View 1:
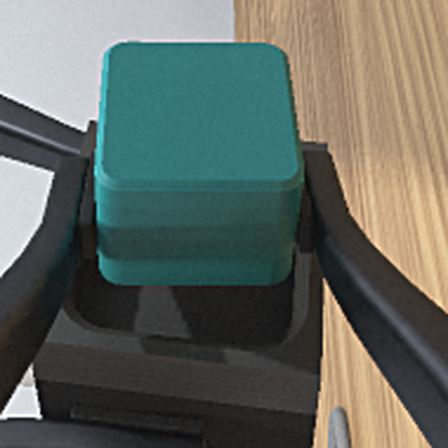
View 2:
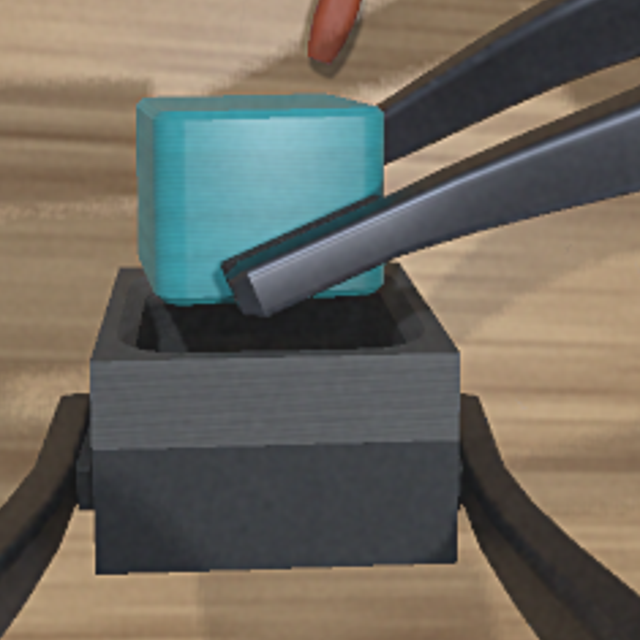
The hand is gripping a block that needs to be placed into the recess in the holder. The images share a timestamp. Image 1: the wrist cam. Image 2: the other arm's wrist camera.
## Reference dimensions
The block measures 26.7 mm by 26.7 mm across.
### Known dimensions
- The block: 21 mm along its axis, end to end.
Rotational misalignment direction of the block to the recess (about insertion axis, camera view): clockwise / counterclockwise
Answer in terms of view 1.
counterclockwise

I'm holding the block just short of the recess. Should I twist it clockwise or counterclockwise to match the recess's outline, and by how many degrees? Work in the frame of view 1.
Clockwise, 9 degrees.

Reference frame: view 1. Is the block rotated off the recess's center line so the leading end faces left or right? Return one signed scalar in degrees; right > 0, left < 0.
-2

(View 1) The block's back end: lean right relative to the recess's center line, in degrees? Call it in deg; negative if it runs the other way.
+2

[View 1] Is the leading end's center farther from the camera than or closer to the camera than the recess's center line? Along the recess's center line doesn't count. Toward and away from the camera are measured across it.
Farther

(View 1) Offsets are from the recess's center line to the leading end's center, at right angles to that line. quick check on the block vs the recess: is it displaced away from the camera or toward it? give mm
away from the camera, 2 mm

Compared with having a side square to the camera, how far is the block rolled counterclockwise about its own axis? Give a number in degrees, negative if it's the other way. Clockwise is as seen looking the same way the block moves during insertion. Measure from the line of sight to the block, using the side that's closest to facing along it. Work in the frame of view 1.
+4
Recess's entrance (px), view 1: (191, 231)
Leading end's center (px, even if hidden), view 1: (193, 207)
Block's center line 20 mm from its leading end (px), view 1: (197, 113)
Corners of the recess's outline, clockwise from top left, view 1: (108, 141), (301, 160), (291, 342), (63, 315)
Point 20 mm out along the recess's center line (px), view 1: (189, 140)
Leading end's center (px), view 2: (254, 275)
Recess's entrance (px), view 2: (267, 304)
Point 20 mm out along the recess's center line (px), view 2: (266, 144)
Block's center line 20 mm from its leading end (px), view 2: (253, 113)
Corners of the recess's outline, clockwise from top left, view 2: (146, 274), (374, 269), (415, 341), (131, 348)
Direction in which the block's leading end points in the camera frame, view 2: [0.01, 1.00, 0.09]
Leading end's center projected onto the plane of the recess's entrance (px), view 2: (254, 304)
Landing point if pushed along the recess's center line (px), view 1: (193, 223)
